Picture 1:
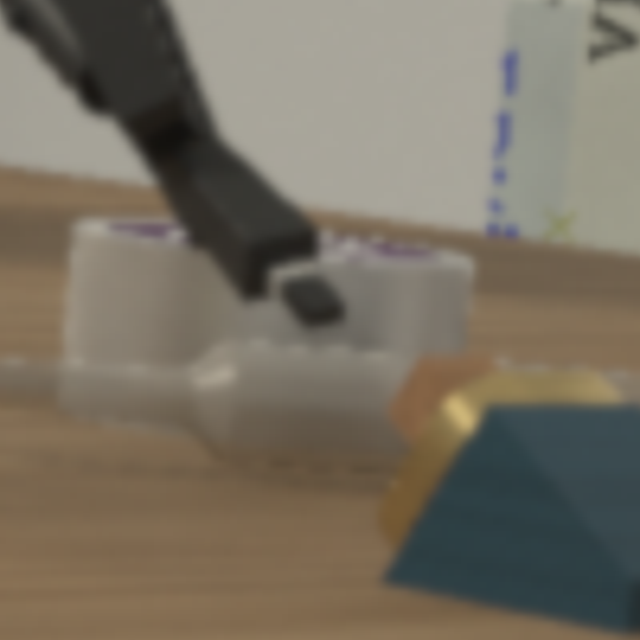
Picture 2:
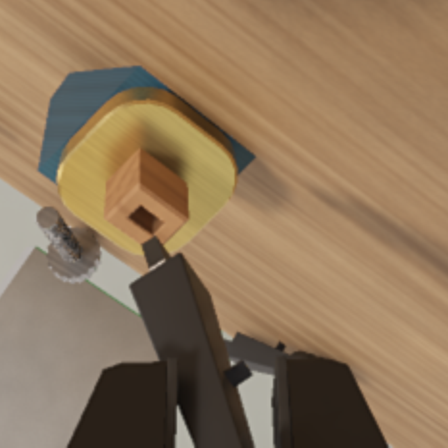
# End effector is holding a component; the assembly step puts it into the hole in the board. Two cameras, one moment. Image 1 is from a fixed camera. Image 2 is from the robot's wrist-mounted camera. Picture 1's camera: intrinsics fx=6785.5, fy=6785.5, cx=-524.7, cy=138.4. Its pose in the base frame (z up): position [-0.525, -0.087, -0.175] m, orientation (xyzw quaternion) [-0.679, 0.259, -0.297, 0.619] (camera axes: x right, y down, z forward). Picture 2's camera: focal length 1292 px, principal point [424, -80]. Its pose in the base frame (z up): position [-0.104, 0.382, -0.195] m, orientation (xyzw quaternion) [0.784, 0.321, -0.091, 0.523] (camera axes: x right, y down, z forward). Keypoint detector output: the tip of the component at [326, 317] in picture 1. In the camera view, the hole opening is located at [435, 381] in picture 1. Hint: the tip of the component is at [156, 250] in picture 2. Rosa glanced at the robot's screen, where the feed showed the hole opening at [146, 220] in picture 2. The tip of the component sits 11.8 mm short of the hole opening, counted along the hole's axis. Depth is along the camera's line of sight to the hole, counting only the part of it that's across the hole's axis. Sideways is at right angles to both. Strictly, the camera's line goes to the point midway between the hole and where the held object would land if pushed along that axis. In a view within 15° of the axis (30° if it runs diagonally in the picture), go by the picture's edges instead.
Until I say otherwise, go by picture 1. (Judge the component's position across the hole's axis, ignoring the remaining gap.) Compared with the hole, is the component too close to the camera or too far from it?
Too far

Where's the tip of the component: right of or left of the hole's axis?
left

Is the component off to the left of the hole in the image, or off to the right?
It's off to the left.

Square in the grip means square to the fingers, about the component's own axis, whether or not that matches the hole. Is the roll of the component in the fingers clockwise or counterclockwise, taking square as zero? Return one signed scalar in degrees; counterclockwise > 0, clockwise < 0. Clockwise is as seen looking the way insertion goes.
32

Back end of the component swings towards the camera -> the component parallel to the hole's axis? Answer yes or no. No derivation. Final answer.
yes

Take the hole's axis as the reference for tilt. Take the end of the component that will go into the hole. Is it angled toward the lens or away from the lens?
Toward the lens

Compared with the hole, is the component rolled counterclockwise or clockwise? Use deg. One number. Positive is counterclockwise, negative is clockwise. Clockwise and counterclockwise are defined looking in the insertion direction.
-19
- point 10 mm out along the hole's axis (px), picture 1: [370, 300]
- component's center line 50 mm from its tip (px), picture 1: [56, 9]
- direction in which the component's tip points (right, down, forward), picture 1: [0.37, 0.51, -0.77]
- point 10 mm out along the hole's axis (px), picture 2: [145, 269]
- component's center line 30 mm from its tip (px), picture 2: [219, 431]
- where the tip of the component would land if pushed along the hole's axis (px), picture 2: [156, 194]
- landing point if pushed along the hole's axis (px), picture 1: [403, 412]
